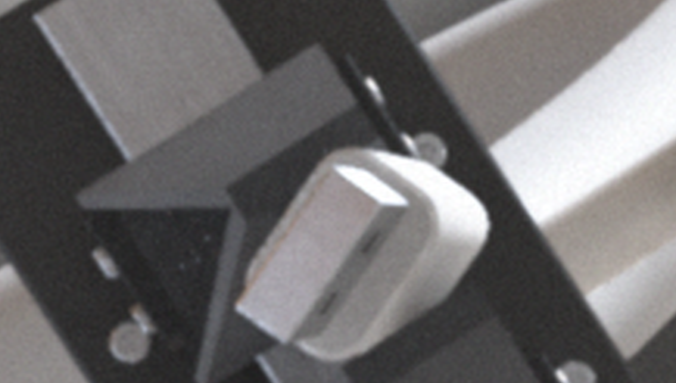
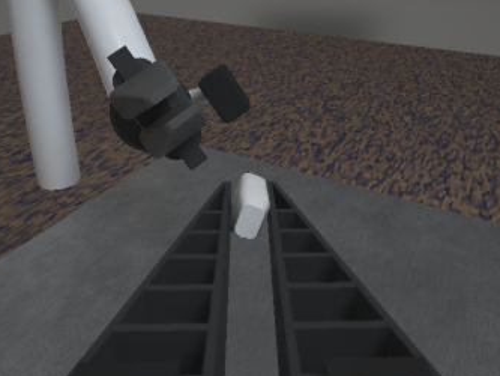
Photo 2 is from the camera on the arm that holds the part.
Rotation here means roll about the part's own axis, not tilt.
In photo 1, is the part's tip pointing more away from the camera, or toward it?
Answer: toward
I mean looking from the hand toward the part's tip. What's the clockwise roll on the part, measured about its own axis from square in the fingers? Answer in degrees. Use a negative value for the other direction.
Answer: +21
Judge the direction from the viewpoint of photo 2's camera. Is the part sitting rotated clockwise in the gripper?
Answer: yes
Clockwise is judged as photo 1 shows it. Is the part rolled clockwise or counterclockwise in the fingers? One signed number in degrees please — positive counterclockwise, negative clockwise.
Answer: +21
